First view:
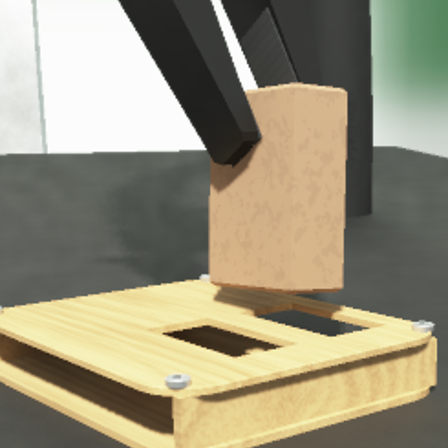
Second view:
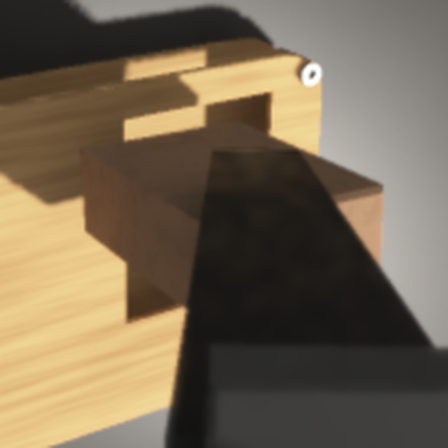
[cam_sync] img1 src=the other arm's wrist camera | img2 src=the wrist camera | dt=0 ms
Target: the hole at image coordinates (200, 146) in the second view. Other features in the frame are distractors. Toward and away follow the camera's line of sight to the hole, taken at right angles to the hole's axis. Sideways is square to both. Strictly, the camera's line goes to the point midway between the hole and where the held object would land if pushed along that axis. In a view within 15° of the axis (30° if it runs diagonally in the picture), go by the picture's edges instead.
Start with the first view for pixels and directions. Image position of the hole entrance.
(310, 318)
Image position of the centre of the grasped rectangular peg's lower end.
(273, 288)
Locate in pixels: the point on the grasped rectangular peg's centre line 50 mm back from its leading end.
(276, 115)
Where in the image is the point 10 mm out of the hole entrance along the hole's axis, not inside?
(309, 284)
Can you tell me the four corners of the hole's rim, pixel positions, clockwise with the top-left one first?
(238, 312), (292, 302), (387, 325), (331, 337)
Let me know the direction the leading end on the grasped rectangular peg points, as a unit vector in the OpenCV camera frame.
[-0.01, 0.99, 0.16]
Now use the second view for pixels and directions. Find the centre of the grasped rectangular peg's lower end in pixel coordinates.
(160, 173)
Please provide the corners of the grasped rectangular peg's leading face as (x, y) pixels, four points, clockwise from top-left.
(83, 151), (231, 125), (232, 194), (87, 223)
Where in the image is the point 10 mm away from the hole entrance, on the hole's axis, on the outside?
(224, 160)
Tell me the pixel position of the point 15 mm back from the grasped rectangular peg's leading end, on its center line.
(192, 191)
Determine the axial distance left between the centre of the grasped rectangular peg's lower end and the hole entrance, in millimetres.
6.8 mm
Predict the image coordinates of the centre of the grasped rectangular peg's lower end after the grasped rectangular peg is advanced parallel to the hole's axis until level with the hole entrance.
(145, 163)
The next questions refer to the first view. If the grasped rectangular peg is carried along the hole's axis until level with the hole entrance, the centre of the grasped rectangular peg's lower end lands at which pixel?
(274, 311)
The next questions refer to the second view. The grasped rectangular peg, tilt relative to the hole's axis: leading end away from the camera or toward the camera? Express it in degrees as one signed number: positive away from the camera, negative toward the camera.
+7
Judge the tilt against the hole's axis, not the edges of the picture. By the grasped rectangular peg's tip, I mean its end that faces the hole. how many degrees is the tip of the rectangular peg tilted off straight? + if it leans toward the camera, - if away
-7°
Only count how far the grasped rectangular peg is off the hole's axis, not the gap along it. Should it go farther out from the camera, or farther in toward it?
Farther out from the camera, 11.3 mm.
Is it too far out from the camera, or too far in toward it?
Too far in toward the camera, 11.3 mm.
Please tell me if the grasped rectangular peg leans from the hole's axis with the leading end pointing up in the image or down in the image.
down
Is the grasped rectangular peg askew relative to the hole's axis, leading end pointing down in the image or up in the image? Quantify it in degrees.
down, 2°
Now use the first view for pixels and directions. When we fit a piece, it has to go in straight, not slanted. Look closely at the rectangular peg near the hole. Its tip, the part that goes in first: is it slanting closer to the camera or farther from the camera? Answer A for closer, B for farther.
A
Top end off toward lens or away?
away
